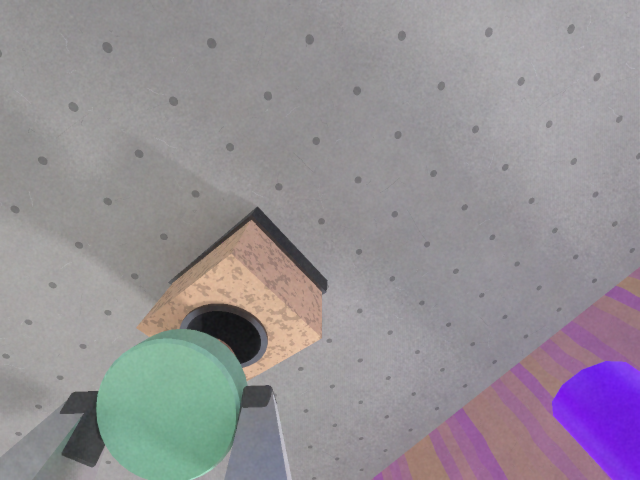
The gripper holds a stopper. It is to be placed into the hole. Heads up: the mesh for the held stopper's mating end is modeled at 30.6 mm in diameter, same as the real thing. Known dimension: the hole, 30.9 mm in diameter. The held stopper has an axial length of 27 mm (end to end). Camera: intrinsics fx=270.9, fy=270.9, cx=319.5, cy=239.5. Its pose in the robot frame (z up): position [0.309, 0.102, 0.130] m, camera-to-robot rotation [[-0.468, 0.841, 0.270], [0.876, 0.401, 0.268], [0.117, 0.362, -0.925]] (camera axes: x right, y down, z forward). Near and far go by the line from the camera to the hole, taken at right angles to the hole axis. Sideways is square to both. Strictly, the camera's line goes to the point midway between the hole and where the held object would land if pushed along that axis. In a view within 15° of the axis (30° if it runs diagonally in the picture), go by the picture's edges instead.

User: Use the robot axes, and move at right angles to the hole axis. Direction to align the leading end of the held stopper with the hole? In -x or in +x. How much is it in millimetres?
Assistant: -x, 5.6 mm
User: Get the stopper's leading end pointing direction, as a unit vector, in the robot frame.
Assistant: [0.24, 0.28, -0.93]
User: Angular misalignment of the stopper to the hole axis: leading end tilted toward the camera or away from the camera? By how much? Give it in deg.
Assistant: away, 23°
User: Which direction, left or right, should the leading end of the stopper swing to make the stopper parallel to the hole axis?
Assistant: left
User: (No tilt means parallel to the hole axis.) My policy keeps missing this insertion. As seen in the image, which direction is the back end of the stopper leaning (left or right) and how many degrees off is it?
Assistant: Left, 12 degrees
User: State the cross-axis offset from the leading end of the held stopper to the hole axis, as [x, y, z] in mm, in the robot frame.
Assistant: [-5.6, 1.6, 0.9]
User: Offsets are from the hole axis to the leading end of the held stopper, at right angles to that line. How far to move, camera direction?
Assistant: 5.5 mm toward the camera.
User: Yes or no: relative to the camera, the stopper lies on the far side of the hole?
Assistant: Yes
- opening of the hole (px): (223, 339)
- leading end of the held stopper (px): (206, 367)
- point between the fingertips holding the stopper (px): (180, 397)
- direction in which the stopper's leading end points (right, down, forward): [0.02, -0.02, 1.00]
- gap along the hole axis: 10.1 mm
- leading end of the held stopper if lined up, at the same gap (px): (215, 360)
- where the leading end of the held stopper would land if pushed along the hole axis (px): (215, 346)
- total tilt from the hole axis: 26°
